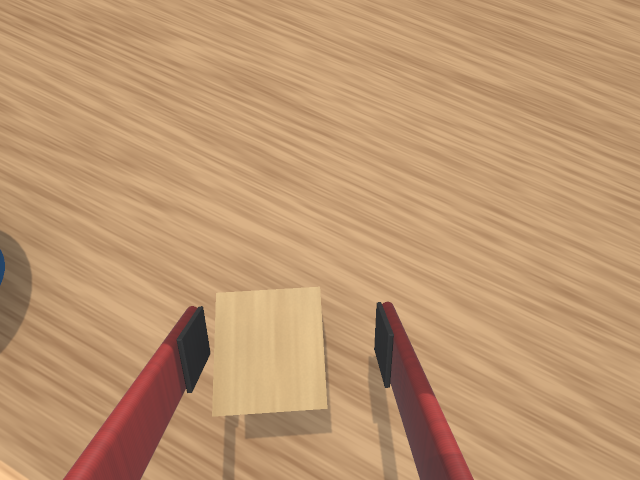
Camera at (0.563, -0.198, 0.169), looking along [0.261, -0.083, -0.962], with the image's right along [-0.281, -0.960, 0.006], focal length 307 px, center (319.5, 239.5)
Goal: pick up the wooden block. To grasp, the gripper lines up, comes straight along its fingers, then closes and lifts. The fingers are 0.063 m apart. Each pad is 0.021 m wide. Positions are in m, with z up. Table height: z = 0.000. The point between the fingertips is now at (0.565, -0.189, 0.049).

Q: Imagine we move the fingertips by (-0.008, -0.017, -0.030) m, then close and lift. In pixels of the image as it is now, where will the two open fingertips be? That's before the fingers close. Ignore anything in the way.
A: (268, 335) and (402, 332)

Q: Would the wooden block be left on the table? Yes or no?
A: Yes
